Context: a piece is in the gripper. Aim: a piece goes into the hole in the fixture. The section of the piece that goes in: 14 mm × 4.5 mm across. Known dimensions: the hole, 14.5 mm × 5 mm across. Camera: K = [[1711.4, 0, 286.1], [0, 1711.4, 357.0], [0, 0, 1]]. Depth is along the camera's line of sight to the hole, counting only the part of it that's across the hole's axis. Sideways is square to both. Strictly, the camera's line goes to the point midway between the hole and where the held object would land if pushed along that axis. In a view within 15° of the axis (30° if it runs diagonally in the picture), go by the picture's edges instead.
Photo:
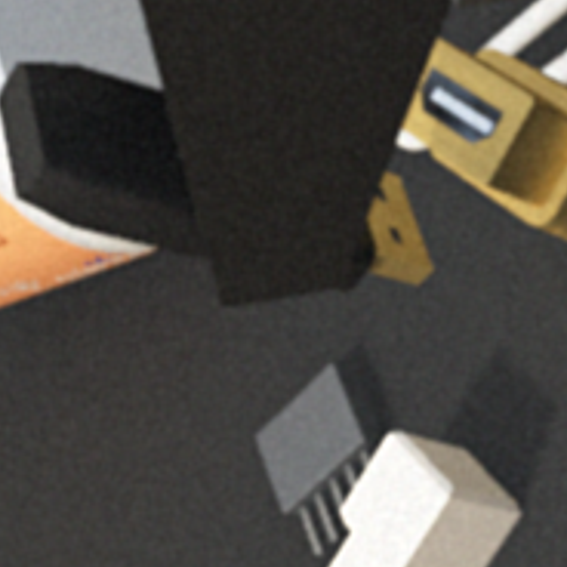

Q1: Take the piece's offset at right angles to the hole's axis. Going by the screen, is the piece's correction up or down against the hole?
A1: The correction is up on the screen.

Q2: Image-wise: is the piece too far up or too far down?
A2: Too far down

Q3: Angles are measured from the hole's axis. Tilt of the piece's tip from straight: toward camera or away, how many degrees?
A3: Toward, 5°

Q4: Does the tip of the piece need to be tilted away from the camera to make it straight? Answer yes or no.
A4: yes

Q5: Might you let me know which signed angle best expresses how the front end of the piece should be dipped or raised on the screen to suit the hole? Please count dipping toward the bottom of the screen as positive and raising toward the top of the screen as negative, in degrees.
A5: +4°

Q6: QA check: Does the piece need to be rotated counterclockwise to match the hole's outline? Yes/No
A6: Yes

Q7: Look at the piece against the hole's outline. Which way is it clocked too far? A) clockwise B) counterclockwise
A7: A
